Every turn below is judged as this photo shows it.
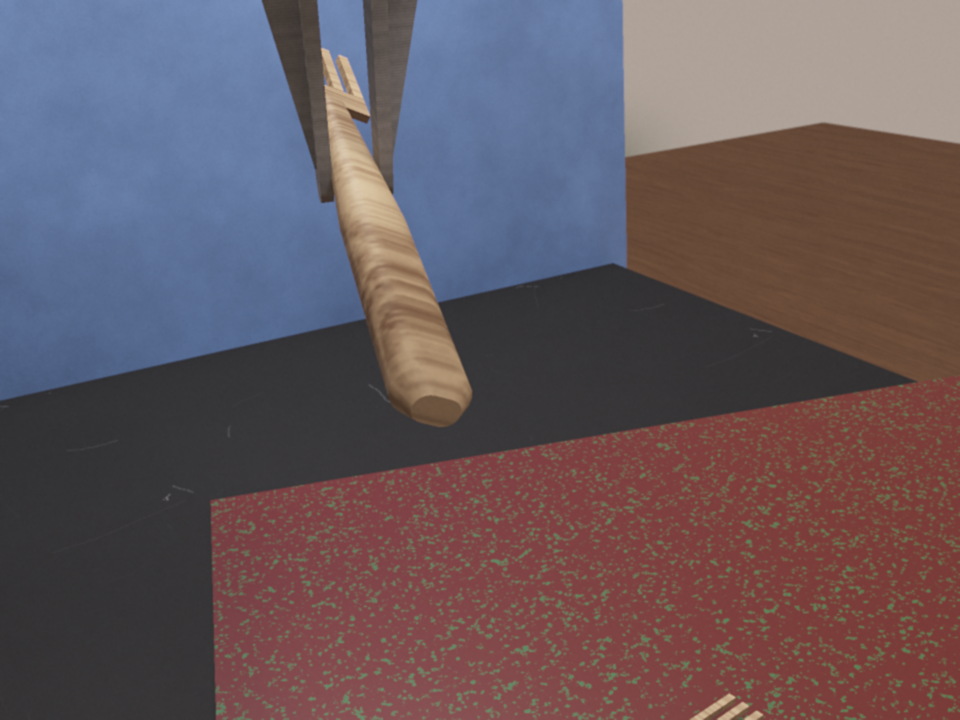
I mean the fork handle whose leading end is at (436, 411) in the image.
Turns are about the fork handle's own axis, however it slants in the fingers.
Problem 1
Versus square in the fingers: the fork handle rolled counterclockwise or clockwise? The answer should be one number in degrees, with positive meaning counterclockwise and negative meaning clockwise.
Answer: -28
